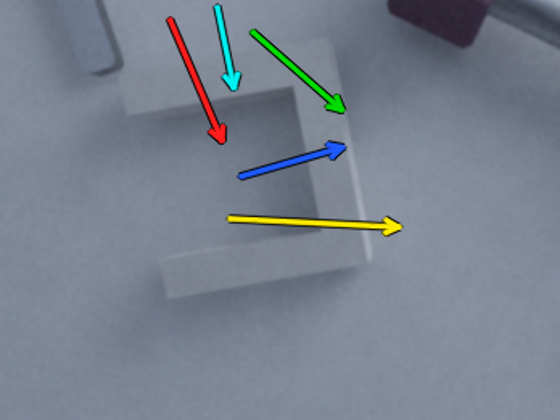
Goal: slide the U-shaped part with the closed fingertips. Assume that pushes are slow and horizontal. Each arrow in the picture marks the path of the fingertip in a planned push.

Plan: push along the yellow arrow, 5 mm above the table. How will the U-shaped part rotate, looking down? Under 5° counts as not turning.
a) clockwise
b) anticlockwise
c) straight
b
